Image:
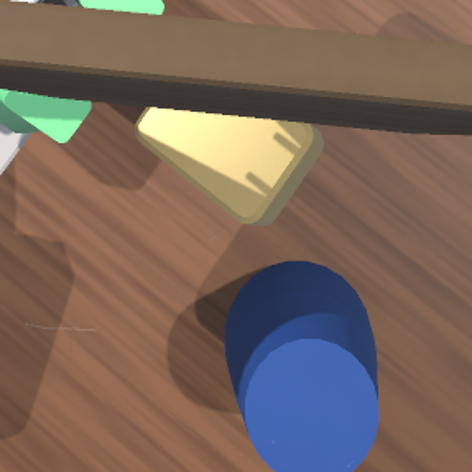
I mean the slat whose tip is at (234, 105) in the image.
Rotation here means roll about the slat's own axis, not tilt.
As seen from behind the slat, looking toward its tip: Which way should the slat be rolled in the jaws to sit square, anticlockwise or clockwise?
Anticlockwise
